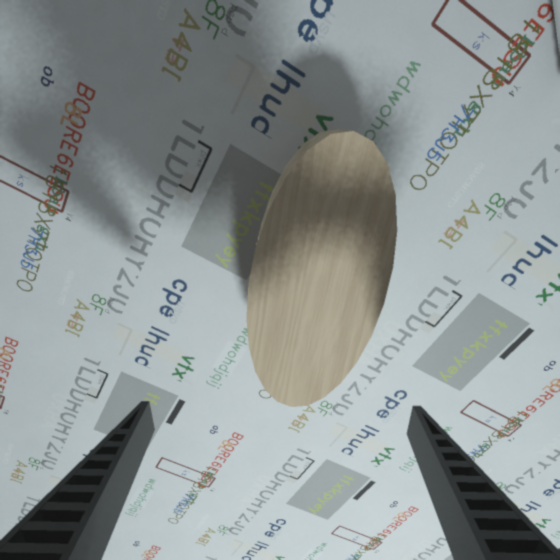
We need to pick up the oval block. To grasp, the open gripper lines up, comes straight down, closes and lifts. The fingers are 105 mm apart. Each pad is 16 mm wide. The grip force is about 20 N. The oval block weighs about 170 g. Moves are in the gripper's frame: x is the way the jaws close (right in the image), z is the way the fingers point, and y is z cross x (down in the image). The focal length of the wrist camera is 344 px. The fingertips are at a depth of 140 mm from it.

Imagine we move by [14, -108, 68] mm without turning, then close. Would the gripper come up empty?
Yes

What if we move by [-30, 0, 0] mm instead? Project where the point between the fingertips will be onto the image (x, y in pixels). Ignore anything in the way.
[206, 416]

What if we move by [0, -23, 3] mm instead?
[280, 366]
